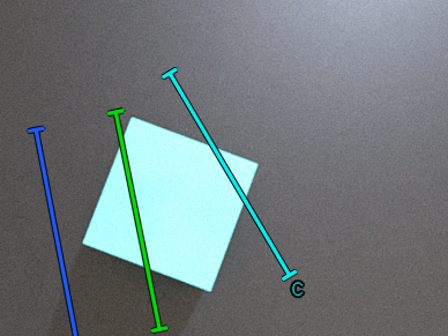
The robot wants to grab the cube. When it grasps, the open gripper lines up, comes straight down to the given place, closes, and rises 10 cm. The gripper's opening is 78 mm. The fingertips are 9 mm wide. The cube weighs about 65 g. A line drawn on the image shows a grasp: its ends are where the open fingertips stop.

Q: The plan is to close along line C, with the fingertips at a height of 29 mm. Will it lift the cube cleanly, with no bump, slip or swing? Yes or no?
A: No
